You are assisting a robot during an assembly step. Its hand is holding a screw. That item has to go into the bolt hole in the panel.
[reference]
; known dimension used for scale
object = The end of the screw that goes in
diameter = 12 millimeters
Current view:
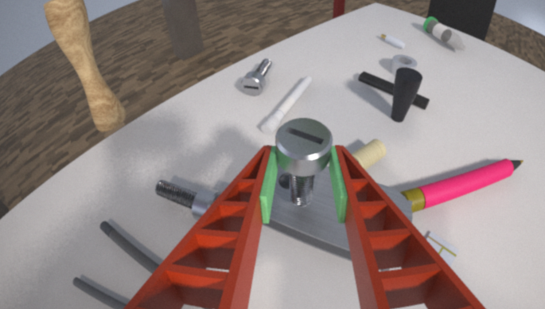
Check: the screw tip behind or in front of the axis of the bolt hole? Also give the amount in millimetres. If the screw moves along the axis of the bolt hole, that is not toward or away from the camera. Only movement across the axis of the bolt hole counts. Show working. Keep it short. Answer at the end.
Bottom at (300, 197), bolt hole at (288, 180)
Gap along the axis ≈ 8.6 mm
Pushed straight in, it lands at (301, 205)
Its miss has a component of 25.8 px toward the viewer
Scale that way ≈ 1.45 px/mm
Offset = 25.8 / 1.45 = 17.8 mm
Answer: In front, 17.8 mm

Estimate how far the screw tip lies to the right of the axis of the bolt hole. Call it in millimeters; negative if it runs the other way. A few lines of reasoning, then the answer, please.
Bottom at (300, 197), bolt hole at (288, 180)
Gap along the axis ≈ 8.6 mm
Pushed straight in, it lands at (301, 205)
Its miss has a component of 10.9 px to the right
Scale that way ≈ 1.74 px/mm
Offset = 10.9 / 1.74 = 6.3 mm
Answer: 6.3

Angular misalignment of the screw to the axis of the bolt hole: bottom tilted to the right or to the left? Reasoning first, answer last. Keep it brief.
Bottom at (300, 197)
30 mm back along its center line: (302, 163)
If it were straight, that would be at (300, 162)
The difference has a component of 2.3 px to the right
At about 2.26 px/mm, that's 2.3 / 2.26 = 1.0 mm
Its top leans asin(1.0 / 30) = 2° that way, so its bottom points to the left
Answer: Left

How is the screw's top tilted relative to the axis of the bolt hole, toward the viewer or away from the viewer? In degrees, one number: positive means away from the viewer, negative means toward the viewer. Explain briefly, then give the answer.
If it were straight, the screw would be seen about 32° from end-on
It's seen about 30° from end-on
Its top leans 32 - 30 = 2° toward the viewer, so its bottom points away from the viewer
Answer: -2
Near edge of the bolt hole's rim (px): (289, 189)
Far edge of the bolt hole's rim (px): (288, 172)
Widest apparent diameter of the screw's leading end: 22 px
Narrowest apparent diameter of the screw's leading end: 18 px
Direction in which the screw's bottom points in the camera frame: [-0.04, 0.73, 0.68]
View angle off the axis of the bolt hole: 35°
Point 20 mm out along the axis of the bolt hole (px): (287, 159)
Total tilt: 2°
